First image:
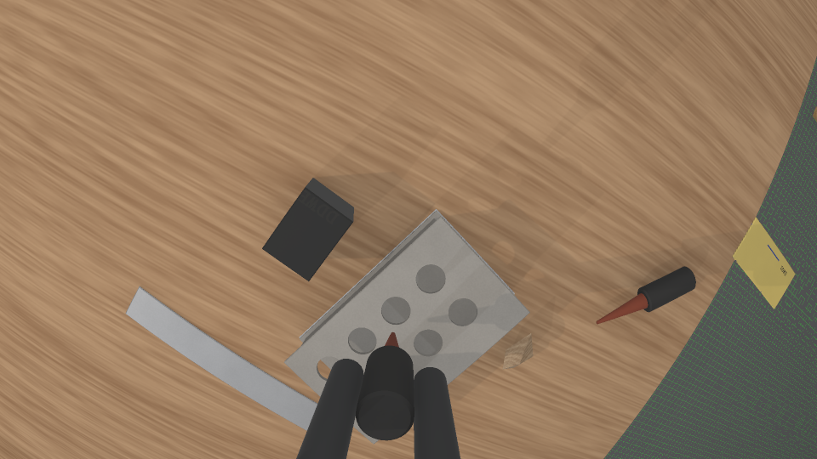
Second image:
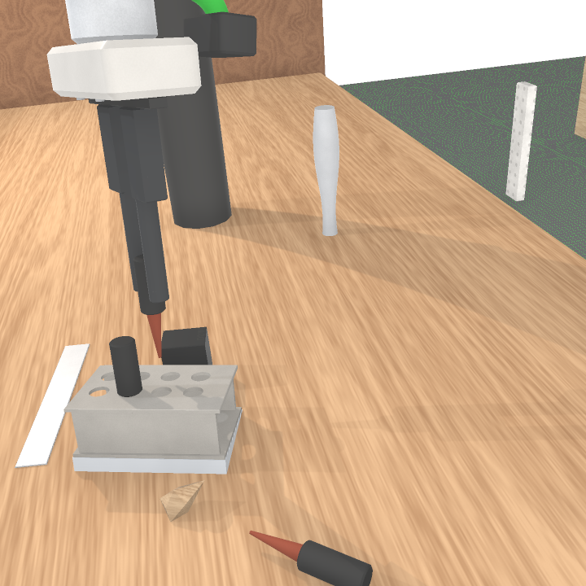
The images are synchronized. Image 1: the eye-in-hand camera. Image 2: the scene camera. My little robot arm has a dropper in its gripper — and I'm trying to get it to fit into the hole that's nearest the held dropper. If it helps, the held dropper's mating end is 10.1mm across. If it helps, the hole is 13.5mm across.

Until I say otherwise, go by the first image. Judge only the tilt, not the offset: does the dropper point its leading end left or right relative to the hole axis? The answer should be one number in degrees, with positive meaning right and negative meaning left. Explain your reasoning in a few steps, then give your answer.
Leading end at (393, 334)
50 mm back along its center line: (388, 384)
If it were straight, that would be at (388, 384)
The difference has a component of 0.0 px left
At about 3.1 px/mm, that's 0.0 / 3.1 = 0.0 mm
Its tail end leans asin(0.0 / 50) = 0° that way
Final answer: 0
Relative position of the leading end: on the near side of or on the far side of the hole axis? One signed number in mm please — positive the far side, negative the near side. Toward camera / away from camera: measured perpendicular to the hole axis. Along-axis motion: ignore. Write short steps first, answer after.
The first image: leading end at (393, 334), hole at (395, 310)
The second image: leading end at (159, 357), hole at (170, 376)
Let g be the gap along the axis, d the offset away from the first image's camera, and s the offset to the right in the first image
s ≈ -0.3 mm
In the first image it looks 10.1 mm out along the axis: 0.28 g + 0.96 d = 10.1
In the second image it looks 14.0 mm out along the axis: 0.89 g - 0.16 d - 0.42 s = 14.0
Solving: g = 16.6 mm, d = 5.7 mm
Final answer: 5.7
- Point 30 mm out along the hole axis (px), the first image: (393, 332)
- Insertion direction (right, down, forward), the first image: [0.00, -0.11, 0.99]
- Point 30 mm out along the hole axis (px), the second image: (165, 337)
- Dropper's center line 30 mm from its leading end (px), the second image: (154, 316)
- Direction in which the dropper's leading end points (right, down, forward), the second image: [0.05, 0.93, 0.35]
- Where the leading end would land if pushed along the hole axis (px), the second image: (162, 378)
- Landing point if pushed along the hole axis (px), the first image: (394, 322)
